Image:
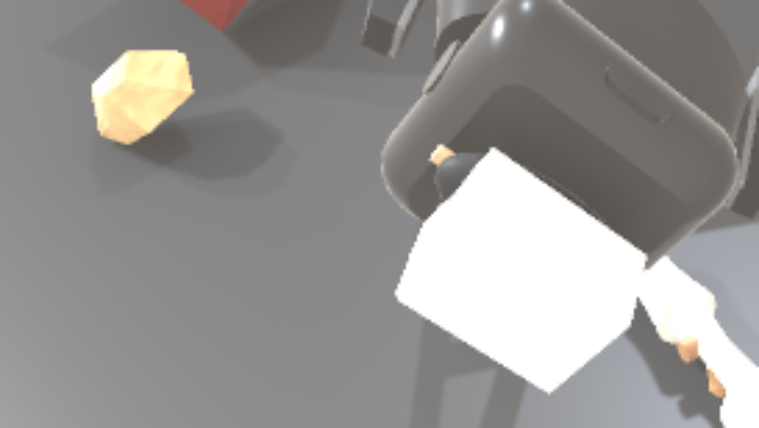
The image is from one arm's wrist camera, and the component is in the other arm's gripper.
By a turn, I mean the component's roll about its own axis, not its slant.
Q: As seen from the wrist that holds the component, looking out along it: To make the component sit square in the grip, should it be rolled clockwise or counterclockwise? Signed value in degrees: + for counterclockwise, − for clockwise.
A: -15.4
